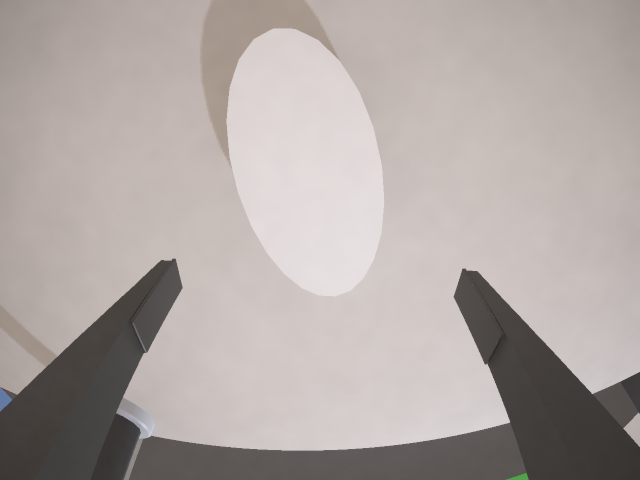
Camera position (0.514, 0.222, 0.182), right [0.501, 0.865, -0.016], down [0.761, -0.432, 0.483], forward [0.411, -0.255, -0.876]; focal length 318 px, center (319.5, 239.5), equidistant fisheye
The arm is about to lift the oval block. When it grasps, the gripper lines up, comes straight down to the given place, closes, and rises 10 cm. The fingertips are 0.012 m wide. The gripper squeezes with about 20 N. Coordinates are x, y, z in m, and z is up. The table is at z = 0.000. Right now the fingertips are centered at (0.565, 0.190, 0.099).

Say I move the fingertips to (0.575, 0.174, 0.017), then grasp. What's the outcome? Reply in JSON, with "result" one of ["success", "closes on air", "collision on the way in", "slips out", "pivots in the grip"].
{"result": "success"}

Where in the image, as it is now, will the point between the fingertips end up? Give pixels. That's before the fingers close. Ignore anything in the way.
(307, 218)

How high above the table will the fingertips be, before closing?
0.017 m

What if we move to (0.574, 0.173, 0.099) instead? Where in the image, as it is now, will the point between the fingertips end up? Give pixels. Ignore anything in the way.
(289, 315)

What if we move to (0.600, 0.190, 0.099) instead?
(364, 344)

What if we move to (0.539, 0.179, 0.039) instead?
(274, 172)

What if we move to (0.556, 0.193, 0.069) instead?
(315, 214)
